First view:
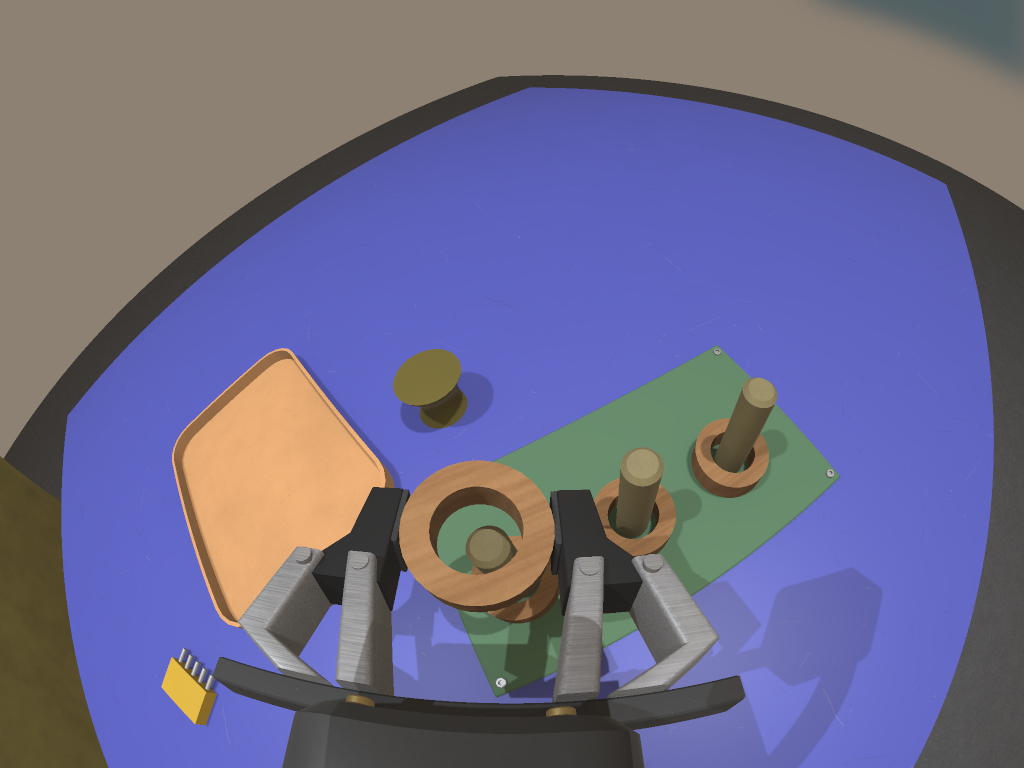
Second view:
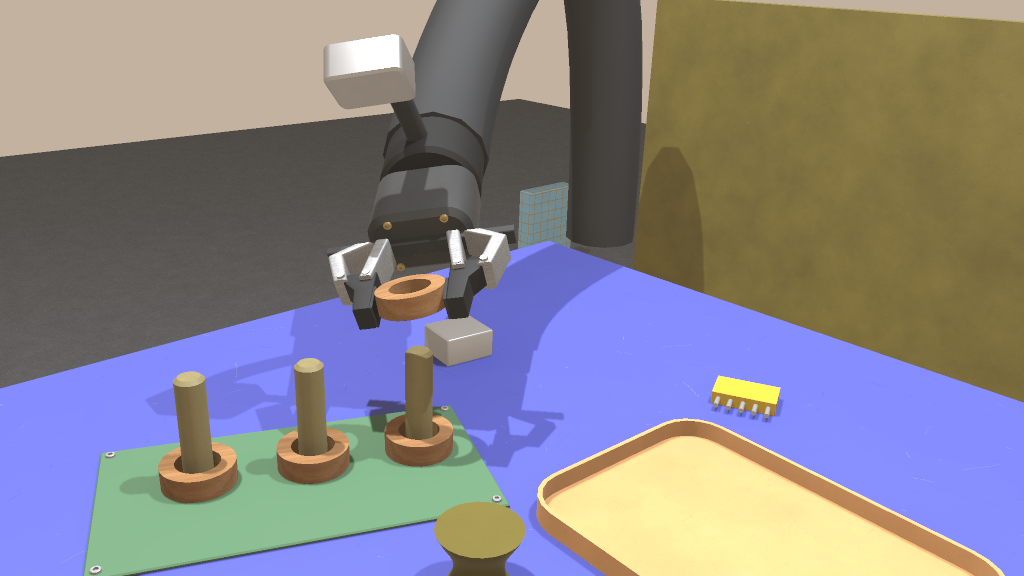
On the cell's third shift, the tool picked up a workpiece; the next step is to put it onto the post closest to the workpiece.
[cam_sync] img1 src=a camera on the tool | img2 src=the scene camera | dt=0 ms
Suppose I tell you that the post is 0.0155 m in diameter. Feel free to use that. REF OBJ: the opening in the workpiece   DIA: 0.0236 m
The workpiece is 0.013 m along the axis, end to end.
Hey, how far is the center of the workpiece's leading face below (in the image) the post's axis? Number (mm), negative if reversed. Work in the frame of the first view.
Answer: +6.5
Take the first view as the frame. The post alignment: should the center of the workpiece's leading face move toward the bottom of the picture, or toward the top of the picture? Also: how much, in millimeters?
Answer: 6.5 mm up
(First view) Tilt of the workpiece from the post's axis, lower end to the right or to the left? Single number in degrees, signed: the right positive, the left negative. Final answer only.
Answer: -11
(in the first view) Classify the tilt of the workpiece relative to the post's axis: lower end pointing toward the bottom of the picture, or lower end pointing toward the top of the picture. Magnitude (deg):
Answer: 1° up
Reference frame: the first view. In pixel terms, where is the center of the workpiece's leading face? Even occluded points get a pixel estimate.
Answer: (479, 543)
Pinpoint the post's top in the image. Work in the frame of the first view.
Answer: (486, 545)
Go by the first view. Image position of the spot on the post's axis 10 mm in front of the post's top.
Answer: (478, 535)
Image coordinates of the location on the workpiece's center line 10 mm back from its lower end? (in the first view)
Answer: (476, 532)
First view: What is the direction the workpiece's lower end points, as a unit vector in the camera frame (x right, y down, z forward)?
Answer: [0.00, 0.62, 0.79]
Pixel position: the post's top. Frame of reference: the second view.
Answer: (418, 350)
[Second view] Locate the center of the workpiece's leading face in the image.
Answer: (414, 307)
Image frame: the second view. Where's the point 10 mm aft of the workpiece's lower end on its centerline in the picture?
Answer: (410, 290)
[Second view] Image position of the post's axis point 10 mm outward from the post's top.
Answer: (418, 333)
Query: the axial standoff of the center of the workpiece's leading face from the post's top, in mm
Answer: 22.5
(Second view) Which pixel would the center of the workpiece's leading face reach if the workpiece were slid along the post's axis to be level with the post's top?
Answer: (414, 344)
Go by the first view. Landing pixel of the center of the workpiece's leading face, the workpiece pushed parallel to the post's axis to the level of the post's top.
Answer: (497, 563)
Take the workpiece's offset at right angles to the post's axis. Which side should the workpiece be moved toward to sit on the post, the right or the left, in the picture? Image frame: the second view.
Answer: right
